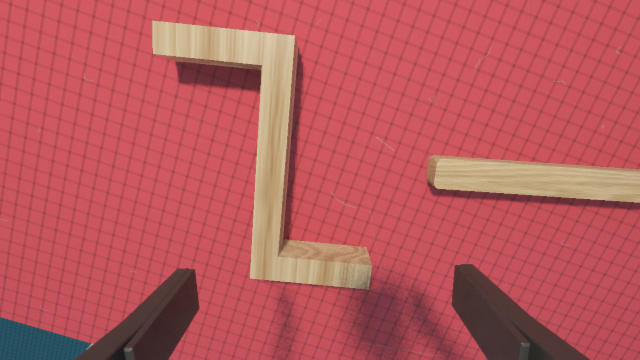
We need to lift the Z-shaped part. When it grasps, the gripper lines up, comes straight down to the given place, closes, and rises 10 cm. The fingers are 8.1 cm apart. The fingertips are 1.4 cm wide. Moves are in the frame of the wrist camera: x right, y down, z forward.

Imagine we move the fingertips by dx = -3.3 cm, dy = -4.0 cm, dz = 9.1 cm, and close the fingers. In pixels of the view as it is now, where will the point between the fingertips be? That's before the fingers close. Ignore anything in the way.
(267, 169)

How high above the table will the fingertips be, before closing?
2.6 cm

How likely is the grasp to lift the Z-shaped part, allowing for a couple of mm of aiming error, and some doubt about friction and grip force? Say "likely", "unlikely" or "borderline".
borderline

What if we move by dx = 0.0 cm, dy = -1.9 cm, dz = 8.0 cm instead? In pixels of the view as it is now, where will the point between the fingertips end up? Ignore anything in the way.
(322, 206)

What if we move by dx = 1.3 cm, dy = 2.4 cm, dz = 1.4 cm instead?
(359, 338)

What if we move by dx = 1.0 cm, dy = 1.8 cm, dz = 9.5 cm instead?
(338, 263)
